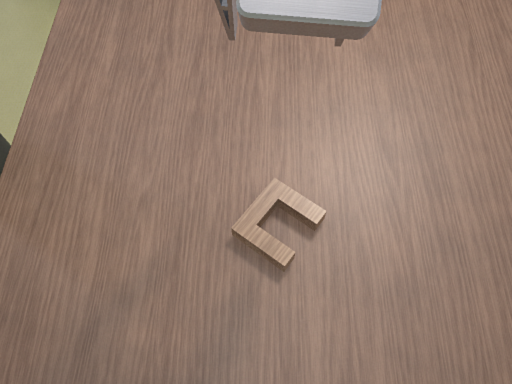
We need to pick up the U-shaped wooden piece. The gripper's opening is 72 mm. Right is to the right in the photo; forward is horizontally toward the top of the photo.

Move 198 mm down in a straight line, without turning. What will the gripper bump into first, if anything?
The table
